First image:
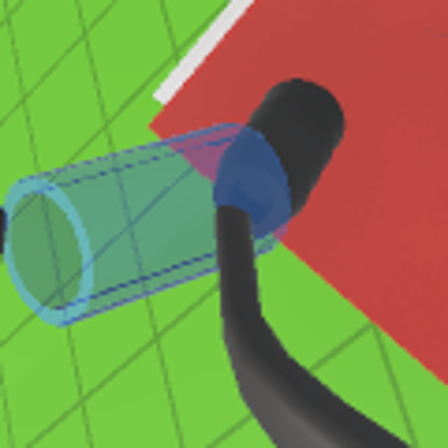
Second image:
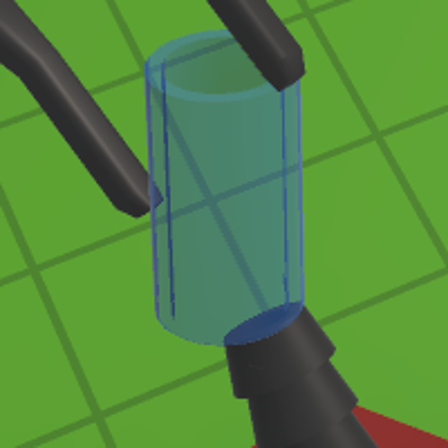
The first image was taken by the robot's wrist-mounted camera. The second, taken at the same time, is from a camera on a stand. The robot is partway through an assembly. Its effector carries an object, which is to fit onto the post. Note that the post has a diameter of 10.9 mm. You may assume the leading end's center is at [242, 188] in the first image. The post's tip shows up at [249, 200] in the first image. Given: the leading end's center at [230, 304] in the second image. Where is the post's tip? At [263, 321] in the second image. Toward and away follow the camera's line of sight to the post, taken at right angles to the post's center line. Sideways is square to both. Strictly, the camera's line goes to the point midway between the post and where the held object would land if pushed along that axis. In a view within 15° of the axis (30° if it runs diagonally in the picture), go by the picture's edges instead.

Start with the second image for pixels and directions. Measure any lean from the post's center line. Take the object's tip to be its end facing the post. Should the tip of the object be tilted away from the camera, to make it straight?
No

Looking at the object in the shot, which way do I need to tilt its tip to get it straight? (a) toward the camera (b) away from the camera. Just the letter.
a

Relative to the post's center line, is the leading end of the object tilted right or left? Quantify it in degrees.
18° left

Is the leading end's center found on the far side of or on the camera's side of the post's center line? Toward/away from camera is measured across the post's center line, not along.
Camera's side

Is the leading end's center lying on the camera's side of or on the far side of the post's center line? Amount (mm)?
2 mm to the camera's side

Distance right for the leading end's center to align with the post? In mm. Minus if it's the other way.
2

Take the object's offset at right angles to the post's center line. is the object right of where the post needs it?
no
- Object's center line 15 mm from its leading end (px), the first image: [137, 221]
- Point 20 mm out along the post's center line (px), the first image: [192, 290]
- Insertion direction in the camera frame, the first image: [0.34, -0.28, 0.90]
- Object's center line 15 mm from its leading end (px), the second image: [225, 172]
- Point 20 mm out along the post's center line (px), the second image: [184, 140]
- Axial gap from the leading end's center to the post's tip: 3 mm
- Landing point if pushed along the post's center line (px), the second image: [244, 336]
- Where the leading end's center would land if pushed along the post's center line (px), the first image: [252, 174]

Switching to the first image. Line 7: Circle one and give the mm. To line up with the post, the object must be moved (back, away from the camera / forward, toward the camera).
Back, away from the camera, 3 mm

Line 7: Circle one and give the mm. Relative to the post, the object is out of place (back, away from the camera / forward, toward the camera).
Forward, toward the camera, 3 mm
